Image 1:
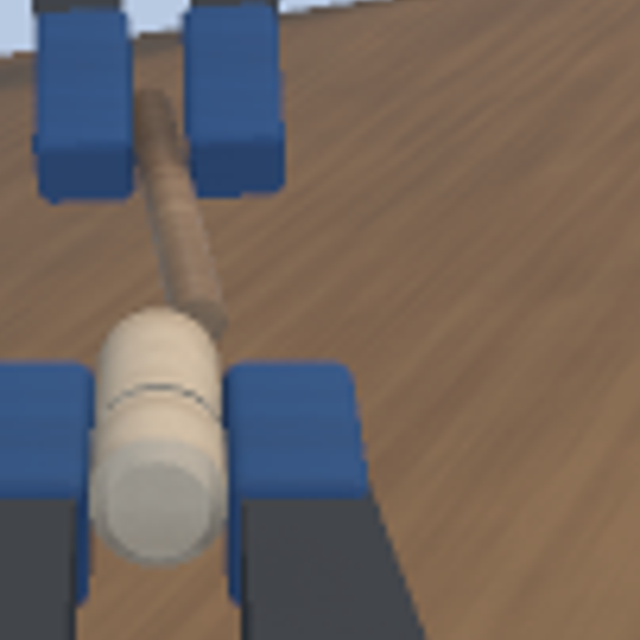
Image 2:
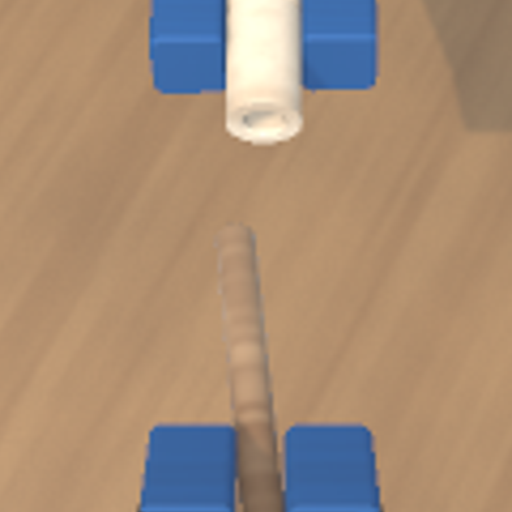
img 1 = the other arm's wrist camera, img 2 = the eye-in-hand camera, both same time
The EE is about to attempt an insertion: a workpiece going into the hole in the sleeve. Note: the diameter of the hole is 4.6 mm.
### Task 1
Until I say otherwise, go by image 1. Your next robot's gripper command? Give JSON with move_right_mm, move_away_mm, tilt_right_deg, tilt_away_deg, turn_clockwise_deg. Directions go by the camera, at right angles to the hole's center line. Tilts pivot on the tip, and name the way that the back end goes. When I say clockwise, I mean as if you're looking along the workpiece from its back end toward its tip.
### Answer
{"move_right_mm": -3.2, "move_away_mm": -1.8, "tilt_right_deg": 5, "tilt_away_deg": 9, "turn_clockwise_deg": 0}
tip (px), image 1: (200, 327)
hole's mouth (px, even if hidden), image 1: (158, 366)
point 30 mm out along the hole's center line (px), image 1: (158, 238)
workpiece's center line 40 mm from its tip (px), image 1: (151, 120)
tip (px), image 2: (234, 231)
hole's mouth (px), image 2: (263, 123)
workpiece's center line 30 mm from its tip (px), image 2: (258, 472)
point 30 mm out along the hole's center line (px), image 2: (263, 369)
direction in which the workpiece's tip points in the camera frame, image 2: [-0.09, -0.86, 0.50]
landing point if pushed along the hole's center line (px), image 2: (235, 131)
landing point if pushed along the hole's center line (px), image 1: (203, 389)

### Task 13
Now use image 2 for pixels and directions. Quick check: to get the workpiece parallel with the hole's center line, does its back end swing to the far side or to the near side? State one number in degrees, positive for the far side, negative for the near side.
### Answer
9
